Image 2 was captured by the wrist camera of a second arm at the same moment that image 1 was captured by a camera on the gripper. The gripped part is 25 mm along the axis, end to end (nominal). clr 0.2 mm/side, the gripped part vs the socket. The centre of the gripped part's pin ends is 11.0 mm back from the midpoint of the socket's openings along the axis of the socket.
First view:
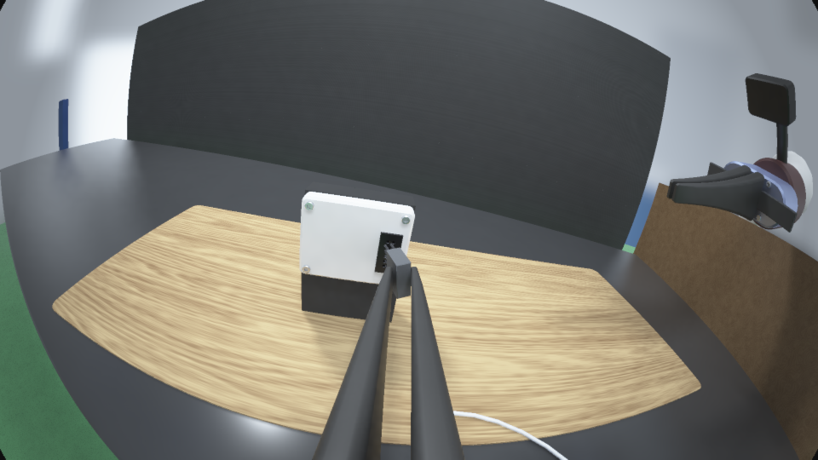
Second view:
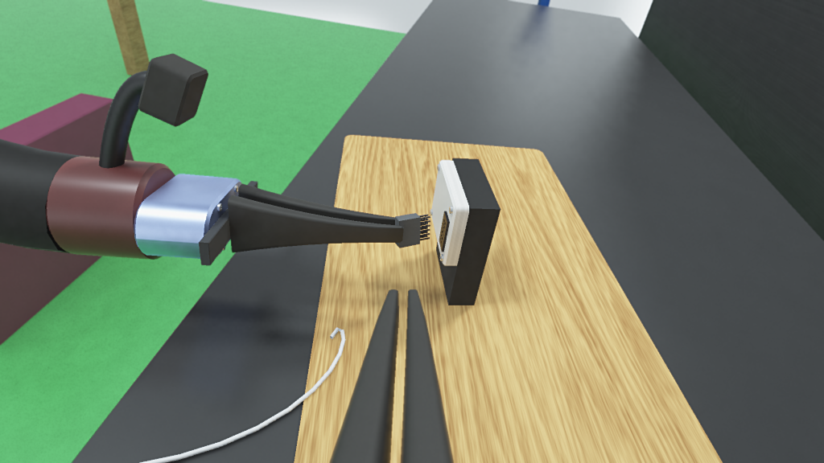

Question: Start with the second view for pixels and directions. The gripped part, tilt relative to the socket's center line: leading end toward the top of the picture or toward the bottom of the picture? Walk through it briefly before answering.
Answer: Leading end at [428, 226]
20 mm back along its center line: [404, 231]
If it were straight, that would be at [402, 225]
The difference has a component of 5.2 px toward the bottom of the picture
At about 1.37 px/mm, that's 5.2 / 1.37 = 3.8 mm
Its rear end leans asin(3.8 / 20) = 11° that way, so its leading end points toward the top of the picture
Answer: up
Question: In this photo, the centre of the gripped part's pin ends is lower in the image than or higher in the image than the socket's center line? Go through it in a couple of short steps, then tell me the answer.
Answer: Leading end at [428, 226], socket at [442, 231]
Gap along the axis ≈ 11.0 mm
Pushed straight in, it lands at [443, 226]
Its miss has a component of 4.6 px toward the top of the picture
Scale that way ≈ 1.34 px/mm
Offset = 4.6 / 1.34 = 3.4 mm
Answer: higher
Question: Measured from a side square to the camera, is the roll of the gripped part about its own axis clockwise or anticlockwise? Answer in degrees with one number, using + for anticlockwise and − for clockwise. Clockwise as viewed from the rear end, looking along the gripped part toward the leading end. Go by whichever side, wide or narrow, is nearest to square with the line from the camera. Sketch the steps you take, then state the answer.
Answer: Across its leading end, its midline runs from [428, 237] to [429, 215]
Square to the camera, that would run from [430, 238] to [426, 215]
So it's rolled about 29° clockwise
Answer: -29
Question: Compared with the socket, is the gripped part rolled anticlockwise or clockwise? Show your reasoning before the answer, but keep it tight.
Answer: Across its leading end, its midline runs from [428, 237] to [429, 215]
Matched to the socket, that would run from [427, 235] to [430, 217]
So it's rolled about 12° anticlockwise
Answer: anticlockwise
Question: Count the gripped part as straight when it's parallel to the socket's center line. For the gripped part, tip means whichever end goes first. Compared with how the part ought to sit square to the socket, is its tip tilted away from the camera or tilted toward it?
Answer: Away from the camera
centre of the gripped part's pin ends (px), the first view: [388, 257]
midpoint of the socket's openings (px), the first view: [388, 254]
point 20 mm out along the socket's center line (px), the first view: [389, 270]
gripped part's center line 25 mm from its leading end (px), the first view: [403, 281]
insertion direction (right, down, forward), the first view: [-0.08, -0.39, 0.92]
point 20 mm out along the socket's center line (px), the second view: [416, 230]
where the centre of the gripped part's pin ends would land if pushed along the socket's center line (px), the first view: [388, 249]
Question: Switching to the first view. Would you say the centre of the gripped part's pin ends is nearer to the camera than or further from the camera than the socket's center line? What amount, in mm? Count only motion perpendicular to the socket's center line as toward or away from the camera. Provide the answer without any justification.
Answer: nearer, 3.8 mm
